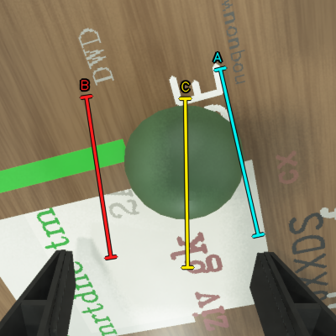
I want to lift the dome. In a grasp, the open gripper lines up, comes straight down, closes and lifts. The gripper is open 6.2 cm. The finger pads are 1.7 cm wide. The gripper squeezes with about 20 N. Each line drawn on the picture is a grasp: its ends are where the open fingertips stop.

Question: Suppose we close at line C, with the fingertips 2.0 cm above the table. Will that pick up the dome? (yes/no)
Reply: no
